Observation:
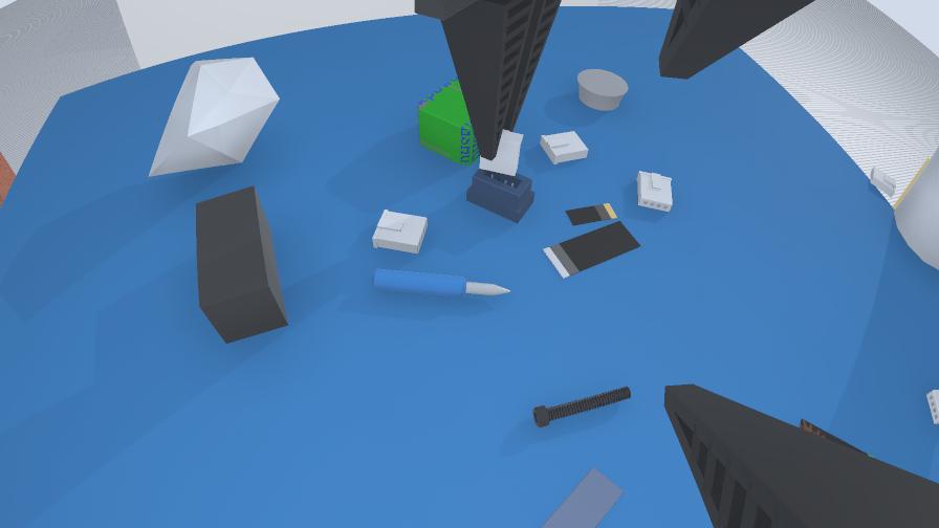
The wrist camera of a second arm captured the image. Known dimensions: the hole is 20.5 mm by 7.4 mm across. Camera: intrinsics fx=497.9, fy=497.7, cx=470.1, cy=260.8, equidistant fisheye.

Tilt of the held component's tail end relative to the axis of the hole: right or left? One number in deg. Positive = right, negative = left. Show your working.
Leading end at (498, 168)
20 mm back along its center line: (501, 140)
If it were straight, that would be at (501, 140)
The difference has a component of 0.0 px right
At about 1.93 px/mm, that's 0.0 / 1.93 = 0.0 mm
Its tail end leans asin(0.0 / 20) = 0° that way
Final answer: 0

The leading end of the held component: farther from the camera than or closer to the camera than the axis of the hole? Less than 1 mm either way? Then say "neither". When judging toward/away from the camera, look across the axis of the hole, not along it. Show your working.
Leading end at (498, 168), hole at (502, 177)
Gap along the axis ≈ 1.5 mm
Pushed straight in, it lands at (498, 170)
Its miss has a component of 5.9 px farther from the camera
Scale that way ≈ 1.22 px/mm
Offset = 5.9 / 1.22 = 4.8 mm
Final answer: Farther

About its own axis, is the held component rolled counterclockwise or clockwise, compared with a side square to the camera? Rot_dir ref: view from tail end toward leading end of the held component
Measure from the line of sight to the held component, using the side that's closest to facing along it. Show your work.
Across its leading end, its midline runs from (481, 165) to (516, 172)
Square to the camera, that would run from (480, 167) to (516, 170)
So it's rolled about 10° clockwise
Final answer: Clockwise

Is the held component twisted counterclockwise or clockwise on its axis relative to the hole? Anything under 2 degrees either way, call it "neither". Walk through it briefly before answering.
Across its leading end, its midline runs from (481, 165) to (516, 172)
Matched to the hole, that would run from (482, 162) to (514, 175)
So it's rolled about 15° counterclockwise
Final answer: Counterclockwise

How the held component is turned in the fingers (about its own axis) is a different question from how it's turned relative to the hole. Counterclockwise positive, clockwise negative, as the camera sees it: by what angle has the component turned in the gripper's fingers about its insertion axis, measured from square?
15°

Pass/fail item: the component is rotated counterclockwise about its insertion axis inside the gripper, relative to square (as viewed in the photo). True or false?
True

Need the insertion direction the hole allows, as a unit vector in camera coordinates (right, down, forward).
[-0.03, 0.61, 0.79]

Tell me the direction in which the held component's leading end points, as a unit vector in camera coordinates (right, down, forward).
[-0.03, 0.61, 0.79]

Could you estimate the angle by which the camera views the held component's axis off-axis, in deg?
49 degrees

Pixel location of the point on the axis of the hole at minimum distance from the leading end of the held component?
(502, 175)
